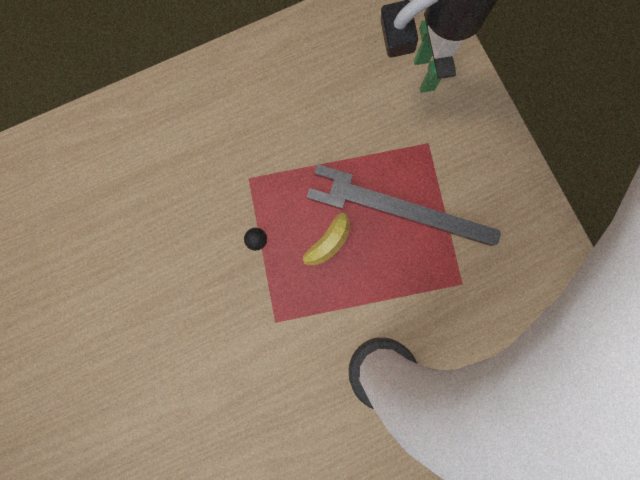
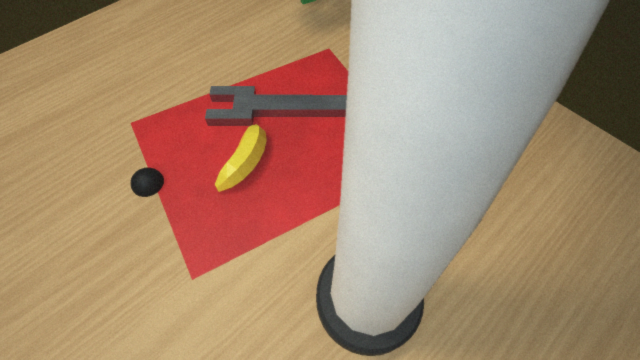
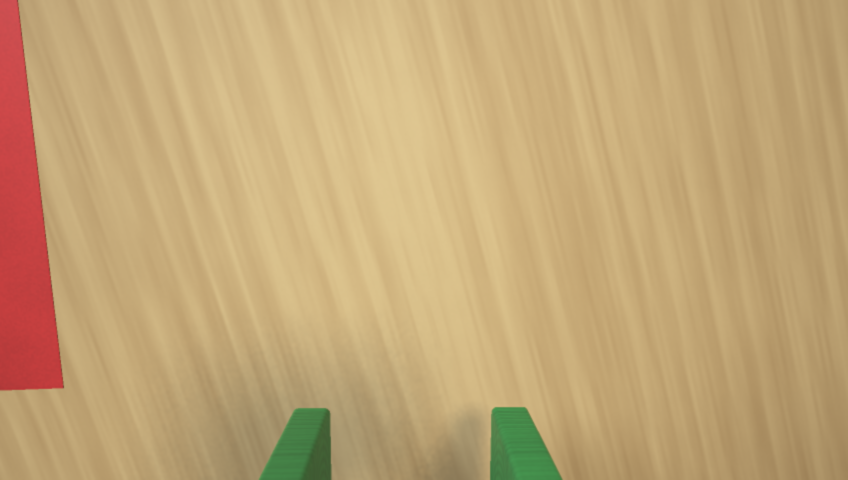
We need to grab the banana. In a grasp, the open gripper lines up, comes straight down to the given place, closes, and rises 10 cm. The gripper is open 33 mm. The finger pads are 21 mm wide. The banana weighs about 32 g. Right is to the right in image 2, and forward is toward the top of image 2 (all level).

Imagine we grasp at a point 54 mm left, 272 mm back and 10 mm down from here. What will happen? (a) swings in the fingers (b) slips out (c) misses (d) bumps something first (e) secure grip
d
